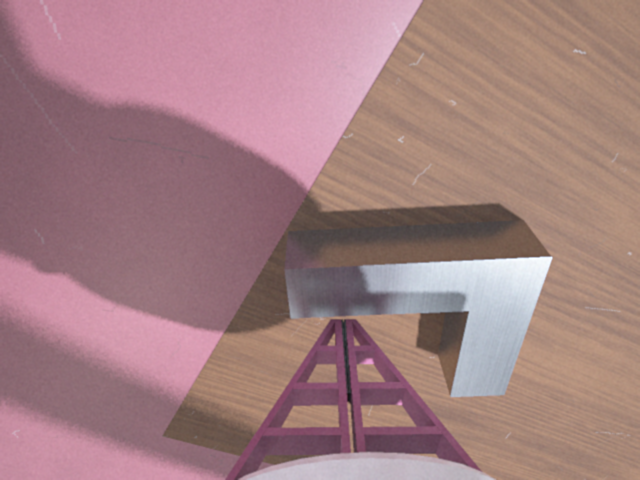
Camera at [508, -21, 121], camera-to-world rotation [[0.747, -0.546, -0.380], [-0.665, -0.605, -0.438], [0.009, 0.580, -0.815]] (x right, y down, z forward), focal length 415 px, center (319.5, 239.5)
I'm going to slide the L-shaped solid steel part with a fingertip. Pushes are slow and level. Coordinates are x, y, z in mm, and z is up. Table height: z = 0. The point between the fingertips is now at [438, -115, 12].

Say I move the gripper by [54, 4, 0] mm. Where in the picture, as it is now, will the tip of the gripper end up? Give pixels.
[463, 239]

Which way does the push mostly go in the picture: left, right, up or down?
right

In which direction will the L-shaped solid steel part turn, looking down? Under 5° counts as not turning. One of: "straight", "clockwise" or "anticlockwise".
clockwise

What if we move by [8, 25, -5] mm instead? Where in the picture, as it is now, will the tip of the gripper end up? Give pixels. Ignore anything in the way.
[313, 265]

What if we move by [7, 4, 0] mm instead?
[350, 310]
